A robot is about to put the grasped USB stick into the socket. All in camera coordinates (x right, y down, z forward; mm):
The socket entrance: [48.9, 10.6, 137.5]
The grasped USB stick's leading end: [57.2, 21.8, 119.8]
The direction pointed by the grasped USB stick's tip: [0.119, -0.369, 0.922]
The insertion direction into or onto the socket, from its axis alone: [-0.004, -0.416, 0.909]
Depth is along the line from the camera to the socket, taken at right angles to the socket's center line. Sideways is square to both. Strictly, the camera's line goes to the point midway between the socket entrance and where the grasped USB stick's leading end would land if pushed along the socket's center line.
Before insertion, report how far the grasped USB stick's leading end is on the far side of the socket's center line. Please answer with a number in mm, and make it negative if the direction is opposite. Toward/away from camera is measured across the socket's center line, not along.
7.3
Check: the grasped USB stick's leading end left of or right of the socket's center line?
Right
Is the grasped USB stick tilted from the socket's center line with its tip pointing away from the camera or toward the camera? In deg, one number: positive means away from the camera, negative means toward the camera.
7
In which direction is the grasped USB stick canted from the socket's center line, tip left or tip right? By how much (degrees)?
4 degrees right
